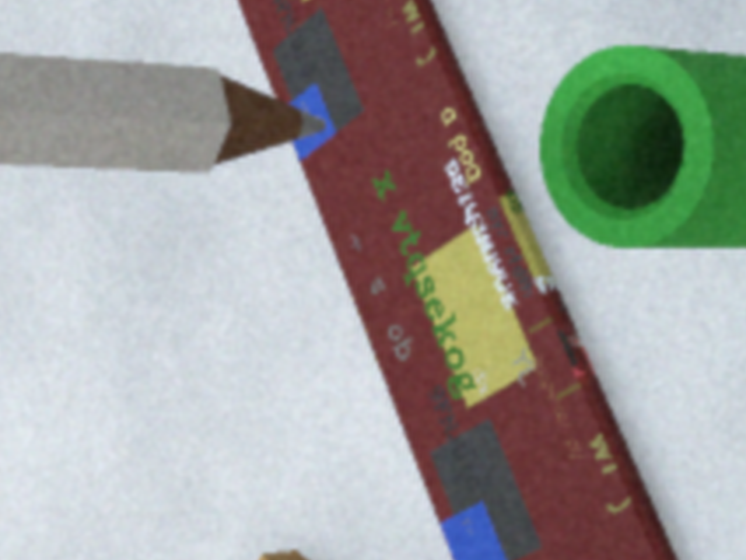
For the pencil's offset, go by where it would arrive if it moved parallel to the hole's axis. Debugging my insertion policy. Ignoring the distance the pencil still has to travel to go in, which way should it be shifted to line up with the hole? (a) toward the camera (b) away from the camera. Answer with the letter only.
a
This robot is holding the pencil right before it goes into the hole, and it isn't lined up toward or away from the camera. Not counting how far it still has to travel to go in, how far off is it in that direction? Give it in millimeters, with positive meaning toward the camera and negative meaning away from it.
-16 mm
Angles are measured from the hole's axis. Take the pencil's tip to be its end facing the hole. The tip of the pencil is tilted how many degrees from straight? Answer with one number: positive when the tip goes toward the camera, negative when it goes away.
+10°
